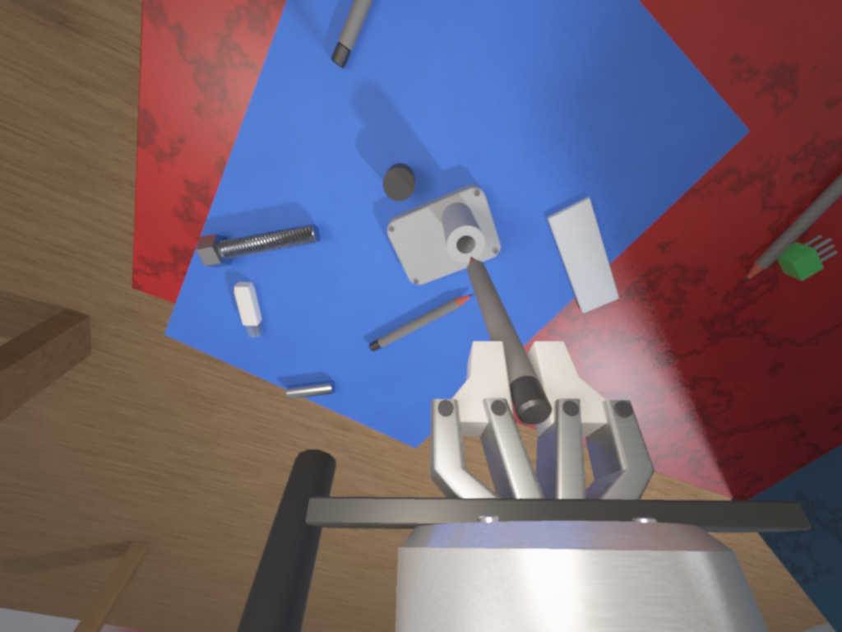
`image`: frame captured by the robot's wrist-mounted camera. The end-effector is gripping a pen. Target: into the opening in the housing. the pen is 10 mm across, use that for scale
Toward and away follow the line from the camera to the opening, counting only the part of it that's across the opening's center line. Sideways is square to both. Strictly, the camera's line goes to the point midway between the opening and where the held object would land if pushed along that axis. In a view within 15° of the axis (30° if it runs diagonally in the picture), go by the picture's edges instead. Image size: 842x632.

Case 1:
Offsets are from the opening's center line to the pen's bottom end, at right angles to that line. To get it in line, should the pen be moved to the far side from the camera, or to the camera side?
To the far side from the camera, 2 mm.
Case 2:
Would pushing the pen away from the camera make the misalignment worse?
No
